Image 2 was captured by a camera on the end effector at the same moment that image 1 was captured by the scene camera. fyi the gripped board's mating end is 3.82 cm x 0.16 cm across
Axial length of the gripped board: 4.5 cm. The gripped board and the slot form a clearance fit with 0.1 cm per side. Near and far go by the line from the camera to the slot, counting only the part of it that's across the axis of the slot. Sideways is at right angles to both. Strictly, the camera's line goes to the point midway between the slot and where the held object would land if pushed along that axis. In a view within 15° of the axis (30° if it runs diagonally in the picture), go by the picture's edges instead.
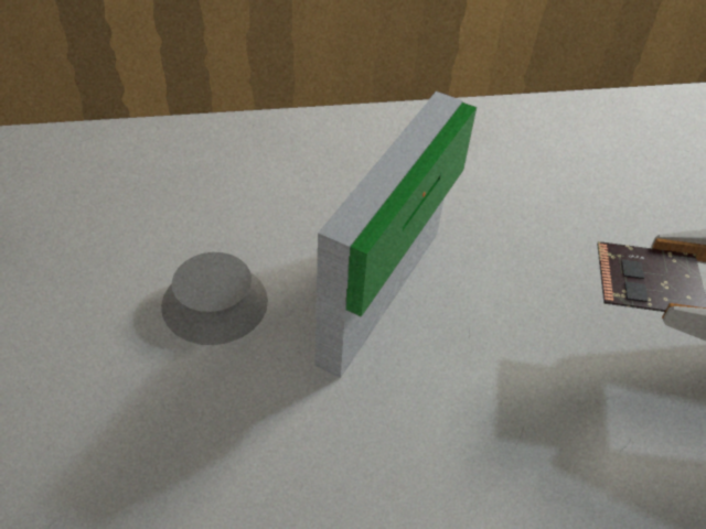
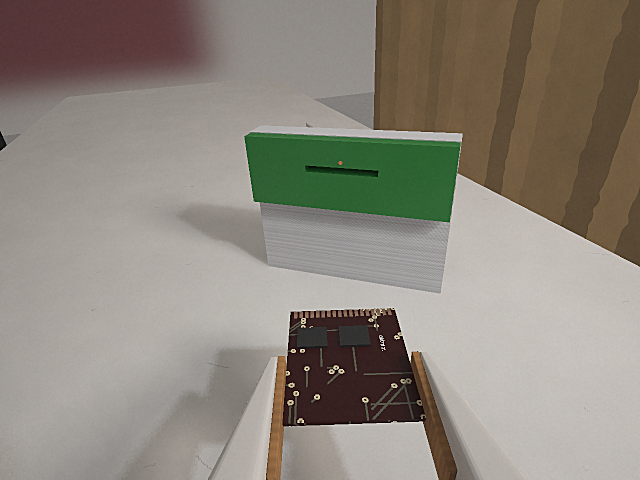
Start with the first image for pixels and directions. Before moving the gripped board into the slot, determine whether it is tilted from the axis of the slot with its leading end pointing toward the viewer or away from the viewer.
Toward

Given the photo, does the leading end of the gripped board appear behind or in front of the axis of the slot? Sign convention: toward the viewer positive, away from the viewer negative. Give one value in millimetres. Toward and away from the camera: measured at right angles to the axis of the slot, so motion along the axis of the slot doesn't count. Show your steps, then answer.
The first image: leading end at (600, 271), slot at (422, 201)
The second image: leading end at (342, 311), slot at (340, 171)
Let g be the gap along the axis, d the offset away from the first image's camera, and s the offset downward in the first image
s ≈ -0.5 mm
In the first image it looks 87.5 mm out along the axis: 0.97 g + 0.24 d = 87.5
In the second image it looks 32.7 mm across the axis (right is positive): 0.99 d - 0.11 s = 32.7
Solving: g = 82.0 mm, d = 33.0 mm
=> -33.0

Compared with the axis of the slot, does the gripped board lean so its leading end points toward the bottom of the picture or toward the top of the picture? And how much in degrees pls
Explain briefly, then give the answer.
Leading end at (600, 271)
30 mm back along its center line: (667, 280)
If it were straight, that would be at (666, 297)
The difference has a component of 16.5 px toward the top of the picture
At about 2.24 px/mm, that's 16.5 / 2.24 = 7.4 mm
Its back end leans asin(7.4 / 30) = 14° that way, so its leading end points toward the bottom of the picture
=> Down, 14°
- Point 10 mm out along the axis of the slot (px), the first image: (442, 209)
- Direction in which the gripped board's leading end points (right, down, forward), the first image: [-0.99, -0.13, 0.08]
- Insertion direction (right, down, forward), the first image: [-0.88, -0.38, 0.29]
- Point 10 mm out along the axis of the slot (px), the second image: (335, 178)
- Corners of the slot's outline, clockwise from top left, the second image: (304, 165), (378, 170), (378, 177), (305, 171)
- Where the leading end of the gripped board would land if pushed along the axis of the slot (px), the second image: (384, 213)
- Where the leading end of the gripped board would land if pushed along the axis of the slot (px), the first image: (437, 206)

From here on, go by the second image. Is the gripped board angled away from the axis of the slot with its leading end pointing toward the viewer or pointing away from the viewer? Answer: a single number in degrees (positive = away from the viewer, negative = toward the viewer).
10

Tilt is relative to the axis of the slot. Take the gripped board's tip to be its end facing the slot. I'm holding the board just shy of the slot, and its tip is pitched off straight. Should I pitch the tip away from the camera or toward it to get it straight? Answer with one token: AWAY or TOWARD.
TOWARD
